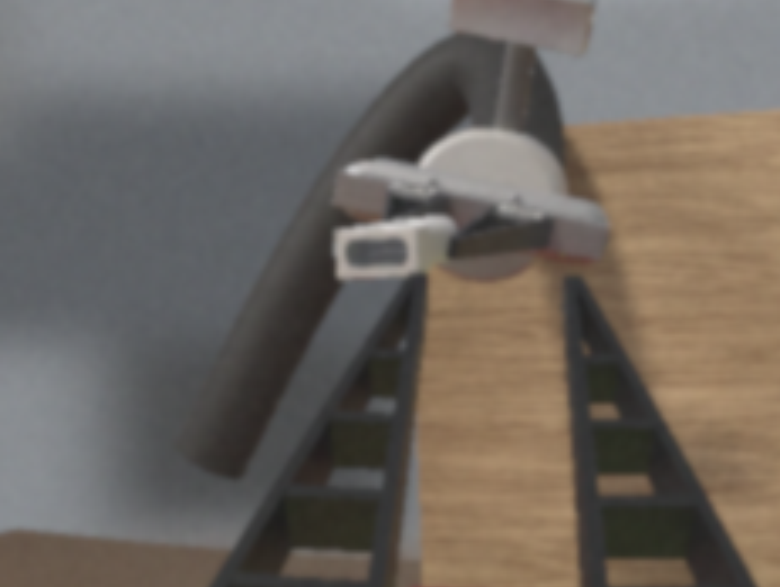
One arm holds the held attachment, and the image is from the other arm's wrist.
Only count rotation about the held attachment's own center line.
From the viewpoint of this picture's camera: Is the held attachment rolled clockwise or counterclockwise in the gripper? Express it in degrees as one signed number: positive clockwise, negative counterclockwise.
-15
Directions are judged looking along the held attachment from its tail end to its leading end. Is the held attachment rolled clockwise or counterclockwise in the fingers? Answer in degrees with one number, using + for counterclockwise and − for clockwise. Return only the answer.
-15
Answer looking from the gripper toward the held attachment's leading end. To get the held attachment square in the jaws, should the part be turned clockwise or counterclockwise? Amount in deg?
counterclockwise, 15°
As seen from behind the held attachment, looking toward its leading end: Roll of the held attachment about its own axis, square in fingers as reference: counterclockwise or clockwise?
clockwise
